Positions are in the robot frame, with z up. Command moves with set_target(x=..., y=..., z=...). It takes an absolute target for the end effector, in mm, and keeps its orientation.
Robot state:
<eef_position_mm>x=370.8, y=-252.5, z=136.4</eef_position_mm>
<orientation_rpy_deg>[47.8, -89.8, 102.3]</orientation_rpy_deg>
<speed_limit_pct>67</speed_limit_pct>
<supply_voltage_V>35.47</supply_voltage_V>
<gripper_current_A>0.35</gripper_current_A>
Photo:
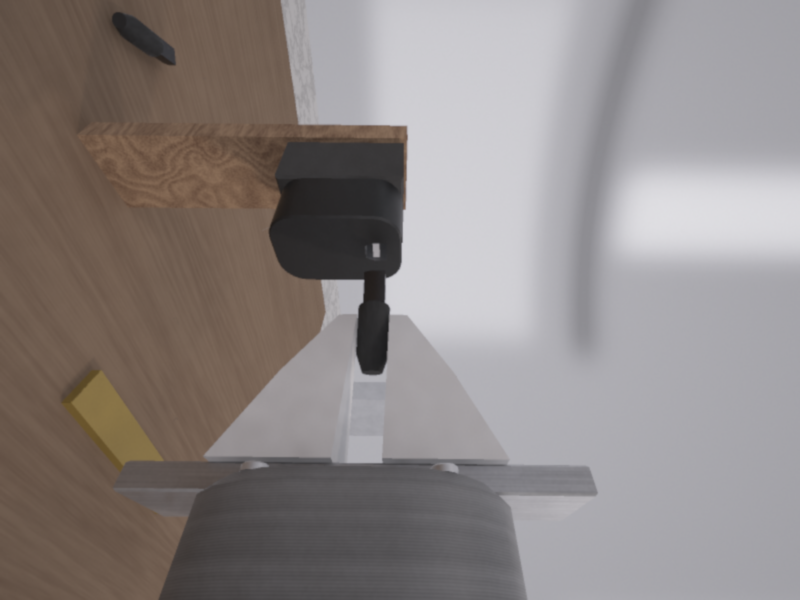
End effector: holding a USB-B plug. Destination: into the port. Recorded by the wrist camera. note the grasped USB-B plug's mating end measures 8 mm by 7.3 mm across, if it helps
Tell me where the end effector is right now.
x=370.8, y=-252.5, z=136.4

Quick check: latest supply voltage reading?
35.47 V

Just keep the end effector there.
set_target(x=370.8, y=-252.5, z=136.4)
